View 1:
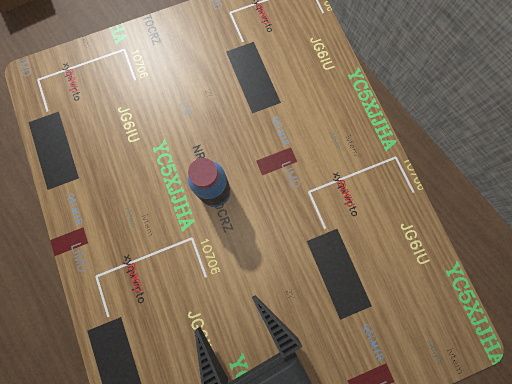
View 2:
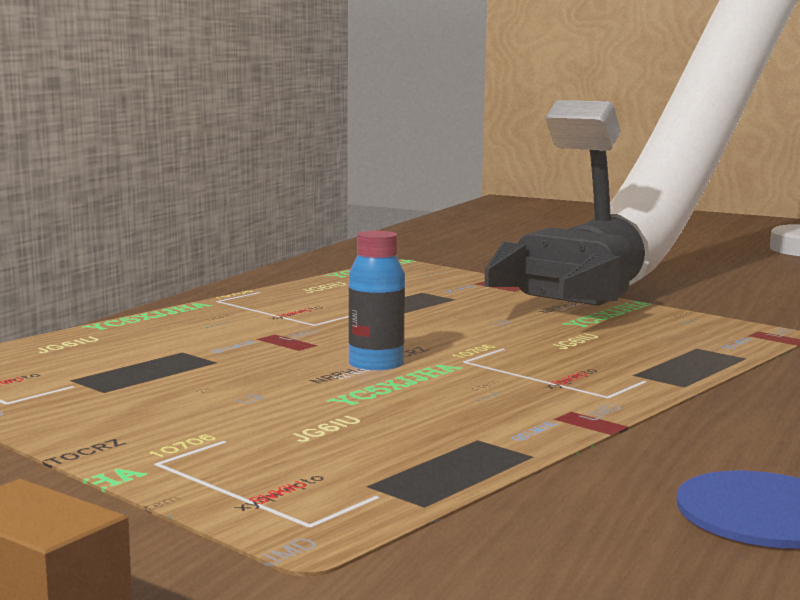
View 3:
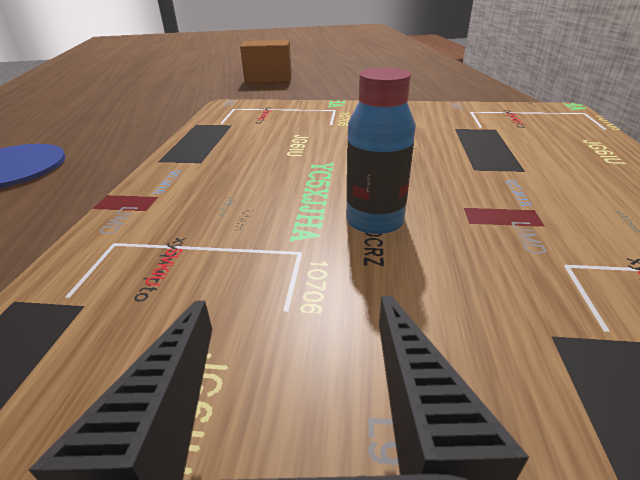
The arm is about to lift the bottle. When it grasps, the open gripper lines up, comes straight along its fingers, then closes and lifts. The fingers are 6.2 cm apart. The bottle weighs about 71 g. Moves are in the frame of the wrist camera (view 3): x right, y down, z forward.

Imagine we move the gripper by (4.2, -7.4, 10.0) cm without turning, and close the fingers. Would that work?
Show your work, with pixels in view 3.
Open fingertips: (322, 163) and (423, 160)
Their height above the table: 4.3 cm
Way in: clear.
The fingers overlap it by 1.5 cm from their tips.
Width at the pads: 3.7 cm
Once gripped, the pads press on it about 20° from head-on.
Weight: about 71 g
Center of mass: (379, 160)
The pads can hold that.
Answer: Yes

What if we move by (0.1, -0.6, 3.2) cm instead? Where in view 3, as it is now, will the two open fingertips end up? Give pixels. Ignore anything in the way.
(232, 287) and (372, 283)

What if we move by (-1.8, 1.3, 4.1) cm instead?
(194, 327) and (328, 324)

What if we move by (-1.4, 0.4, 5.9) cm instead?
(213, 300) and (335, 297)

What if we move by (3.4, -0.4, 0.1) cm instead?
(303, 302) and (472, 298)

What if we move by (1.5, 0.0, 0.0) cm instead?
(251, 315) and (422, 310)
